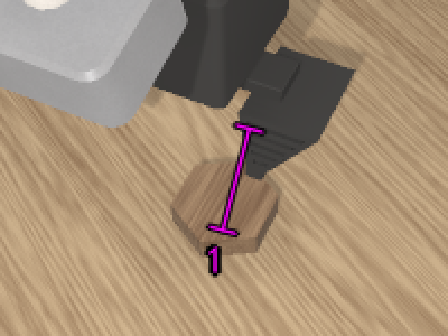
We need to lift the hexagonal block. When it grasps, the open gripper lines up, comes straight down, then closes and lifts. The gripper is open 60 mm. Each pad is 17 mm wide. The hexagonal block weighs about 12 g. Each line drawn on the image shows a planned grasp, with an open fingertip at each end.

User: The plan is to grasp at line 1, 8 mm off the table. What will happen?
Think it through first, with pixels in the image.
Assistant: Open fingertips: (222, 230) and (249, 128)
Way in: a finger hits the hexagonal block at (243, 229).
Answer: A finger hits the hexagonal block on the way in.
